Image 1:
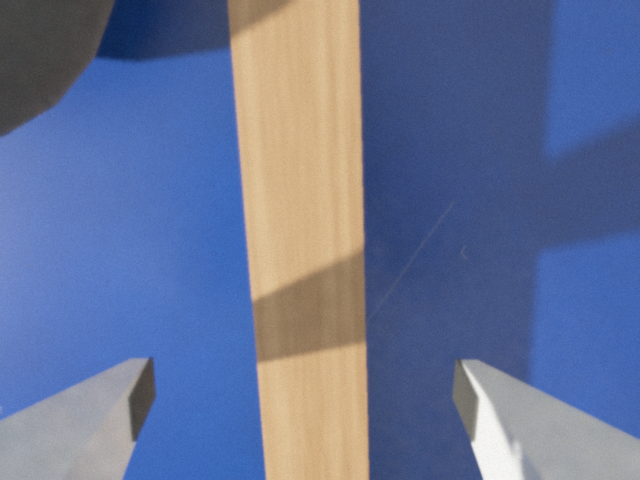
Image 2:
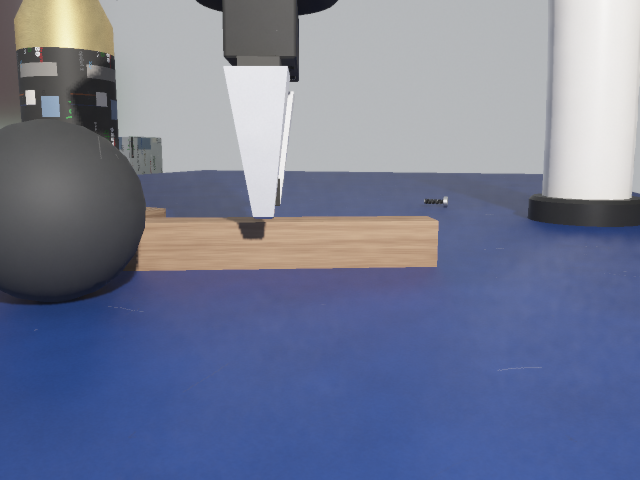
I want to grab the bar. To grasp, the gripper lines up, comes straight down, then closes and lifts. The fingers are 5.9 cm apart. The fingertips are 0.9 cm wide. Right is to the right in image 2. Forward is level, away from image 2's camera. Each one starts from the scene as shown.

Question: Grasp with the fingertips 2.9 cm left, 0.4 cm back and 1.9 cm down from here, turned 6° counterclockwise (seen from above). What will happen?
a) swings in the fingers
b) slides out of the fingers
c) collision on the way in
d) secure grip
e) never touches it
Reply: d

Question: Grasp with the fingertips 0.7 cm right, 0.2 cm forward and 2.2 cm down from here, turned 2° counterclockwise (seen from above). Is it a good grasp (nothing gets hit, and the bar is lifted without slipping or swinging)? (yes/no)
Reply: yes

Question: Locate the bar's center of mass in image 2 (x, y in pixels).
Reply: (272, 242)
